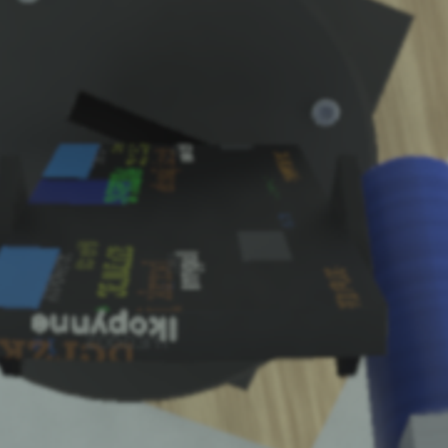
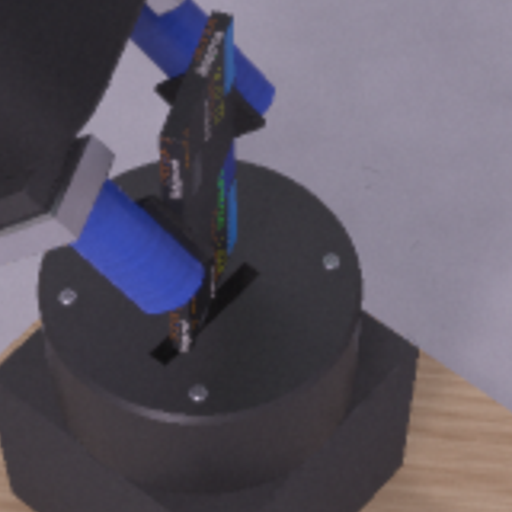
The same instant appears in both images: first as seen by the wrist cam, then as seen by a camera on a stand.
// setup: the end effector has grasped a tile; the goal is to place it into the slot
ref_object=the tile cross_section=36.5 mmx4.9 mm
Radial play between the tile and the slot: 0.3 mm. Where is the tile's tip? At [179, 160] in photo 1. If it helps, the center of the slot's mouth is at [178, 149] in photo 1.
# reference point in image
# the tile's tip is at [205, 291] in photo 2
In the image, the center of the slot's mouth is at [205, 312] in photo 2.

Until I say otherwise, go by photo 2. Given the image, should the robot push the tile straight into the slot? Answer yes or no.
No. Roll the tile 23° clockwise, as seen from its back end. Then push it straight in.
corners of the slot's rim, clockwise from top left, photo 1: [79, 90], [289, 175], [276, 205], [66, 120]
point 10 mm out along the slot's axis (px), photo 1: [178, 161]
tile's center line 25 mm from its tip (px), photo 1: [179, 197]
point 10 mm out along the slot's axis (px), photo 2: [204, 289]
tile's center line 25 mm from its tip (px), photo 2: [202, 230]
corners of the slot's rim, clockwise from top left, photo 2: [149, 353], [244, 261], [260, 272], [165, 365]
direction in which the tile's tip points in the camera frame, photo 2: [-0.03, 0.45, 0.89]
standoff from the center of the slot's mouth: 9.2 mm
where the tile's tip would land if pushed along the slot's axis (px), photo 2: [205, 312]
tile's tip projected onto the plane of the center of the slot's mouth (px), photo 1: [179, 148]
